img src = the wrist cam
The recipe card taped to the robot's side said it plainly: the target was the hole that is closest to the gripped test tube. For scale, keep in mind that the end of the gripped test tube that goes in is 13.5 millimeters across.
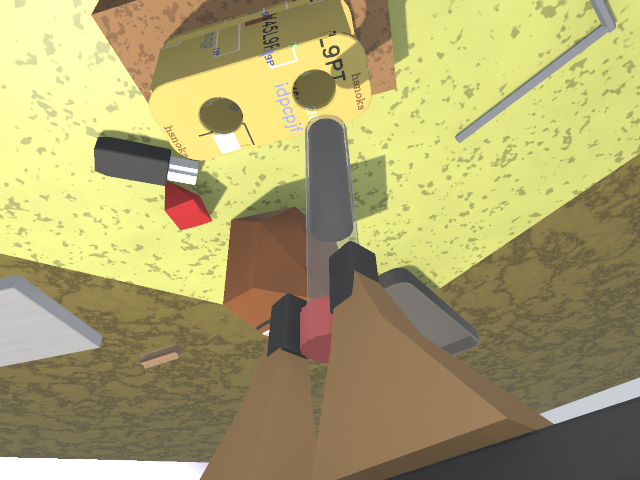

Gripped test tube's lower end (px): (325, 130)
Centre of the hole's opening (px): (314, 90)
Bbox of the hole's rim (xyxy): [293, 70, 336, 109]
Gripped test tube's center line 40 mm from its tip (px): (331, 225)
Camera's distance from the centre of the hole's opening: 15.8 cm
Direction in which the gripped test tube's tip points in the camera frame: [-0.03, -0.80, 0.61]
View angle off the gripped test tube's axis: 38 deg
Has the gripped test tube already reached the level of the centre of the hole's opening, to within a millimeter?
No
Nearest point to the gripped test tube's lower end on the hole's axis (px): (321, 127)
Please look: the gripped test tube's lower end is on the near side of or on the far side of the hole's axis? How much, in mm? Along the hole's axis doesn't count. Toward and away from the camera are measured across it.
Far side, 1.2 mm
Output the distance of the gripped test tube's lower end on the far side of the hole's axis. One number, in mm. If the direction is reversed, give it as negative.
1.2
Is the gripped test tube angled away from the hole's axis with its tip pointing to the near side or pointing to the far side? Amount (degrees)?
Near side, 1 deg
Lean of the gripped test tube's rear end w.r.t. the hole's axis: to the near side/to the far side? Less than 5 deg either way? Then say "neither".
neither
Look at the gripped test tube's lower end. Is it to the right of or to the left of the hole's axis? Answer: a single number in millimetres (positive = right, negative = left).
1.1
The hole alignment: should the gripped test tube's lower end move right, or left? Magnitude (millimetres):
Left, 1.1 mm
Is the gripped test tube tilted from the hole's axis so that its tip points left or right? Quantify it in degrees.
Right, 5 deg
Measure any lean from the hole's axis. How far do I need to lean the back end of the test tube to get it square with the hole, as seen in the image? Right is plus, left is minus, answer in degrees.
5°
